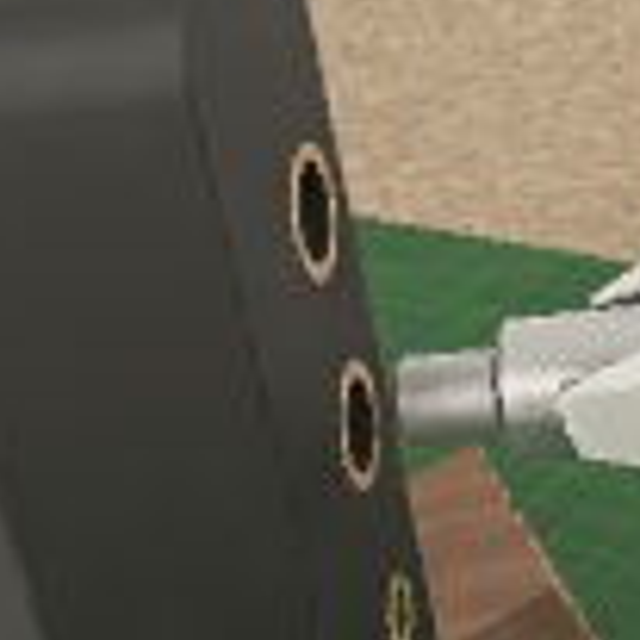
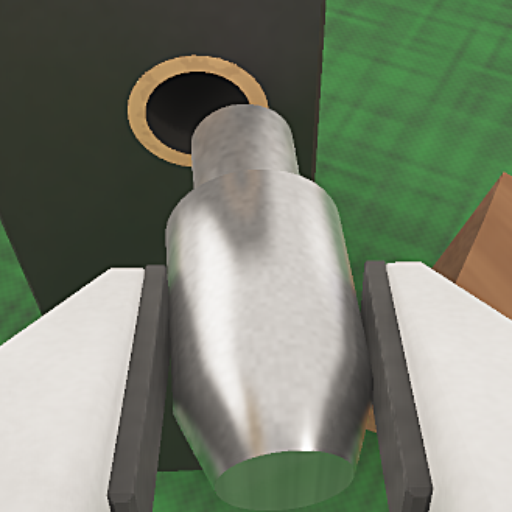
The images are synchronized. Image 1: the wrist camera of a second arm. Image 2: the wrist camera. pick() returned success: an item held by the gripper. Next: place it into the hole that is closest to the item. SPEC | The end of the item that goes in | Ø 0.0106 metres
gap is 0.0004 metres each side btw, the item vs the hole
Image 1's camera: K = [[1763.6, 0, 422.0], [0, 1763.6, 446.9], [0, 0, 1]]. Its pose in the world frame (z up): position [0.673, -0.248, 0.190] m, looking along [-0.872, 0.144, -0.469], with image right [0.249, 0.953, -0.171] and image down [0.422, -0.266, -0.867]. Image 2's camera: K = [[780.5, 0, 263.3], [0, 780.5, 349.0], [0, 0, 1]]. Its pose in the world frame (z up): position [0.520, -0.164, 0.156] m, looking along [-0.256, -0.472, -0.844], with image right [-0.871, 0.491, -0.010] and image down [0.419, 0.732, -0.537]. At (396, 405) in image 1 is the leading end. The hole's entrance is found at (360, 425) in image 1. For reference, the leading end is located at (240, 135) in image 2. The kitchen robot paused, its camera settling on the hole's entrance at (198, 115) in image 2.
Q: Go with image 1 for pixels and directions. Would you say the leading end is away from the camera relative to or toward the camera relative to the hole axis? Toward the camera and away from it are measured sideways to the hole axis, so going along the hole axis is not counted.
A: Away
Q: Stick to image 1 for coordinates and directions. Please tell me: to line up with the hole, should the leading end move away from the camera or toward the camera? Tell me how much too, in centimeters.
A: Toward, 0.4 cm
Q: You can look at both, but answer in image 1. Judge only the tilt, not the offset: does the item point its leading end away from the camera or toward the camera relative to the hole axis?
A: Toward
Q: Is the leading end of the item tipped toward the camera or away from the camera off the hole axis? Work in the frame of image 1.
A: Toward
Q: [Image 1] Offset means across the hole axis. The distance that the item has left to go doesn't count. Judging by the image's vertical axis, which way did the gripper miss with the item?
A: Up
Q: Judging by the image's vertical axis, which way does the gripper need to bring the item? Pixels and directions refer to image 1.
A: Down
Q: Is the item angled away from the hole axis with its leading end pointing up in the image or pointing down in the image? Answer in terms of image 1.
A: Down
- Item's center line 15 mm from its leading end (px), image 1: (523, 391)
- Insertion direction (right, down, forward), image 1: [-0.96, 0.05, 0.26]
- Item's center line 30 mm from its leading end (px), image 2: (271, 377)
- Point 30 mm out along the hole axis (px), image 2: (200, 352)
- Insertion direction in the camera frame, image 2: [-0.05, -0.84, 0.54]
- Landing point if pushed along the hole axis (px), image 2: (239, 113)
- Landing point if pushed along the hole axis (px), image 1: (368, 406)
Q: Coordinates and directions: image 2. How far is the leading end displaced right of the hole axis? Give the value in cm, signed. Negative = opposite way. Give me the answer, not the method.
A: 0.4
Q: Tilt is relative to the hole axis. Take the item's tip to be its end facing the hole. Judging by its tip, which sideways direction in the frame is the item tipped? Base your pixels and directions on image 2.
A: Left
